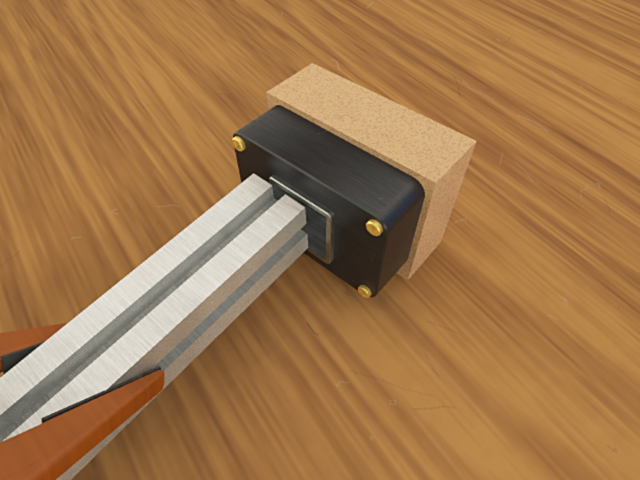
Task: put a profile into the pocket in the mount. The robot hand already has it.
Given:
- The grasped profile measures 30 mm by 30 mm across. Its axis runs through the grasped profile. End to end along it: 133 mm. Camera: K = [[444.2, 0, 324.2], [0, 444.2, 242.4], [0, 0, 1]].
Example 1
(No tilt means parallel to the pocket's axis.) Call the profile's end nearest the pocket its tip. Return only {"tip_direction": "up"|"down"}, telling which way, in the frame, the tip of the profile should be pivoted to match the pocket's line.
{"tip_direction": "down"}
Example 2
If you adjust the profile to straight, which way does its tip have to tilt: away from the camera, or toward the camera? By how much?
Away from the camera, 3 degrees
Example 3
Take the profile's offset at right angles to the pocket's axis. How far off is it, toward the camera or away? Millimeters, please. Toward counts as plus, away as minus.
-4.4 mm
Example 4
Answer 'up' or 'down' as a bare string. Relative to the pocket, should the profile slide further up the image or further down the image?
down
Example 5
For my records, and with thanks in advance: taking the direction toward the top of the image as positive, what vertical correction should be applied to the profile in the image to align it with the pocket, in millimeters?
-8.9 mm
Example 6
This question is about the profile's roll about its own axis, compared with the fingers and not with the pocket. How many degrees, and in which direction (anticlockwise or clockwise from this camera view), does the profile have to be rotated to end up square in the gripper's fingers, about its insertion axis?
14°, anticlockwise
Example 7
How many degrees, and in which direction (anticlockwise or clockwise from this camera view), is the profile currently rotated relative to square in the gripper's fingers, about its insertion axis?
14°, clockwise
